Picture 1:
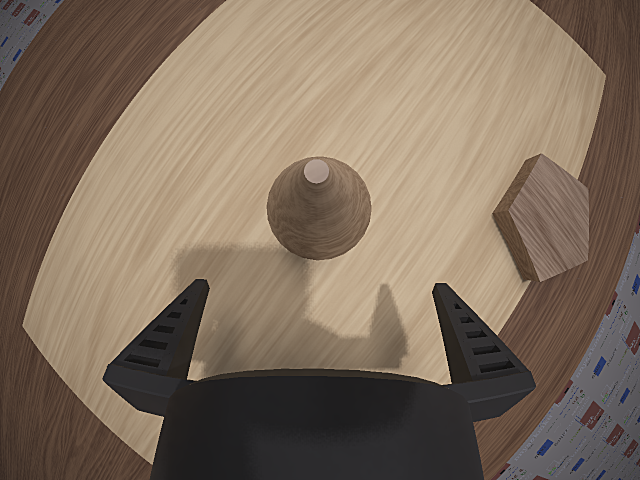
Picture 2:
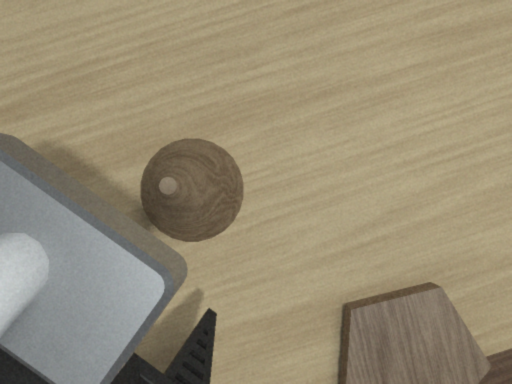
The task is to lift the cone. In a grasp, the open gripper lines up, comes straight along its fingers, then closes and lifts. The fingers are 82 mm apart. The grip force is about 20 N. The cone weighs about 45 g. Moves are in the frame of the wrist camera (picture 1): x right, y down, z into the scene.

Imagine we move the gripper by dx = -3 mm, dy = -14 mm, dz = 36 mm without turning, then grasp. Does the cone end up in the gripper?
No
